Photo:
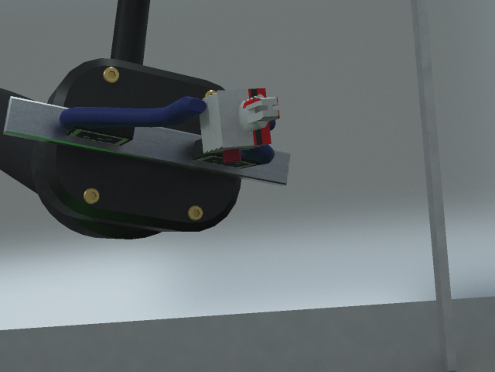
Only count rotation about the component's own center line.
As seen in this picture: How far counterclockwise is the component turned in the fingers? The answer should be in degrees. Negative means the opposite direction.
+15.1

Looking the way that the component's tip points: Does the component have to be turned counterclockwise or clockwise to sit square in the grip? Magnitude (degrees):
counterclockwise, 15.1°

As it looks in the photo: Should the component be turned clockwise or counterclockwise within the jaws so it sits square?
clockwise

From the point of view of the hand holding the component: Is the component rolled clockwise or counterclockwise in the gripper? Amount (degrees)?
clockwise, 15.1°
